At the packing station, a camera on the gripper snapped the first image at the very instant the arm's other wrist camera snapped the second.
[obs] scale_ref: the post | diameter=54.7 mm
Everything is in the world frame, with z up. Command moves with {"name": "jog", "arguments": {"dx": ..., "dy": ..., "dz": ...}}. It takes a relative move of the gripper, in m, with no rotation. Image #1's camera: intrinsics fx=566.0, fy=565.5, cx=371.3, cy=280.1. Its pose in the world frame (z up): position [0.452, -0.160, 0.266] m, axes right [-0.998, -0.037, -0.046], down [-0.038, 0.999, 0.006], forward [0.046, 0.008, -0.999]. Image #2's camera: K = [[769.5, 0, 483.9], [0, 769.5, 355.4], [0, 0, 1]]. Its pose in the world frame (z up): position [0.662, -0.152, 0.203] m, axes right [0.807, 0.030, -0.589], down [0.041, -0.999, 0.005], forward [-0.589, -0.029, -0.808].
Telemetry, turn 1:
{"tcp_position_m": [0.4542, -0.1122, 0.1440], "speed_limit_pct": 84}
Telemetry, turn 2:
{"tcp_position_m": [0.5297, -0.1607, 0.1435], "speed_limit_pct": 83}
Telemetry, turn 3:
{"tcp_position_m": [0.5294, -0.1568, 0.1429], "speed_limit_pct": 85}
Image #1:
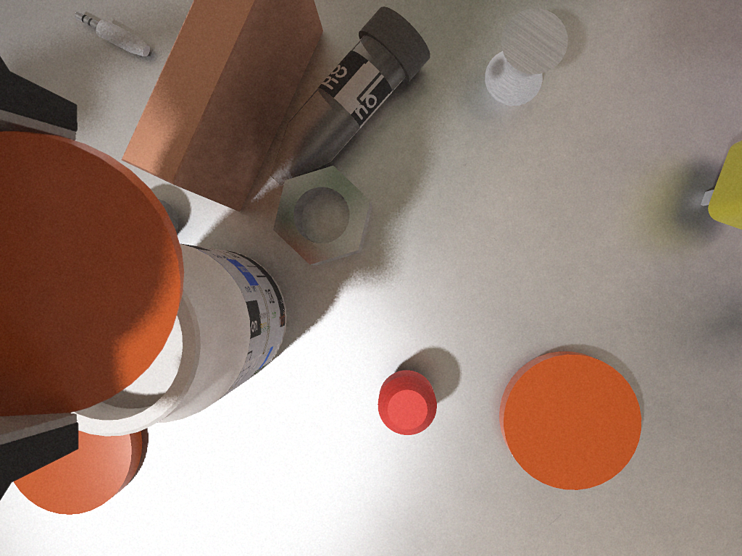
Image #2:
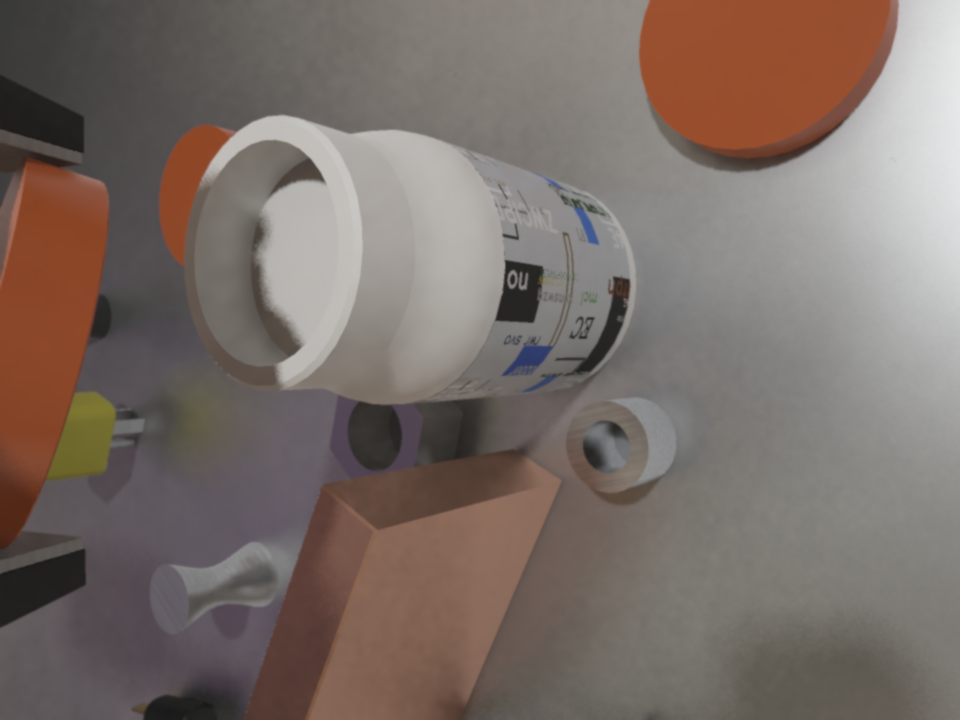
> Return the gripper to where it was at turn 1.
{"name": "jog", "arguments": {"dx": -0.0752, "dy": 0.0446, "dz": 0.0011}}
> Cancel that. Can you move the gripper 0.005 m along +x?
{"name": "jog", "arguments": {"dx": 0.0050, "dy": 0.0000, "dz": 0.0000}}
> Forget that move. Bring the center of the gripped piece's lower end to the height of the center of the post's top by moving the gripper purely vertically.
{"name": "jog", "arguments": {"dx": 0.0000, "dy": 0.0000, "dz": -0.0379}}
